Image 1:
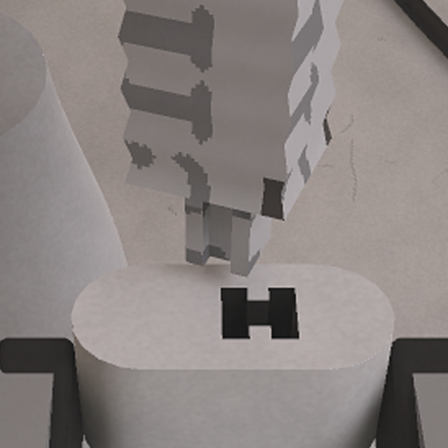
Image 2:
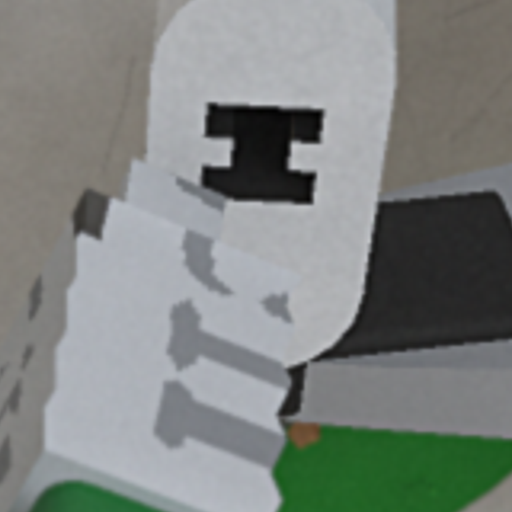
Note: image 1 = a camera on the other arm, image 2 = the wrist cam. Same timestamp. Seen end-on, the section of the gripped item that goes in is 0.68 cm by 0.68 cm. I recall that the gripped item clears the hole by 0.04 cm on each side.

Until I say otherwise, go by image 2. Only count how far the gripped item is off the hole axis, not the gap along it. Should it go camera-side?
Yes.
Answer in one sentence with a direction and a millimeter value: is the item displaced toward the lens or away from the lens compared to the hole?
It is displaced 3.1 mm away from the lens.
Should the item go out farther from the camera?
No
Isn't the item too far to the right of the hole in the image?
No
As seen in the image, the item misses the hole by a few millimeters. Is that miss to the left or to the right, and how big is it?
To the left, 6.4 mm
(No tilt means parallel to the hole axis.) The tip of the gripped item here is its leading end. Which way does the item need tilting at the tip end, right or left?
Left
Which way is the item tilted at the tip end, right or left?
Right
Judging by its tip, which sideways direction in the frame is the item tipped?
Right
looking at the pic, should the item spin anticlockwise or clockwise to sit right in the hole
anticlockwise
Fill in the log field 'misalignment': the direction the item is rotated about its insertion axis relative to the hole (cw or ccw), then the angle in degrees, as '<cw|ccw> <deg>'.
cw 22
